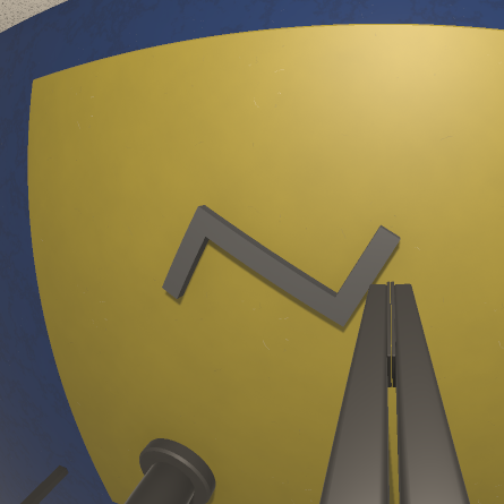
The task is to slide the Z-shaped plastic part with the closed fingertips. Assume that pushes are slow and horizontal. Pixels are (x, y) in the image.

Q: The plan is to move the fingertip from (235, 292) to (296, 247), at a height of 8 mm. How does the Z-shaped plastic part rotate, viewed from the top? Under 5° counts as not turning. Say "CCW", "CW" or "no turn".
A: no turn
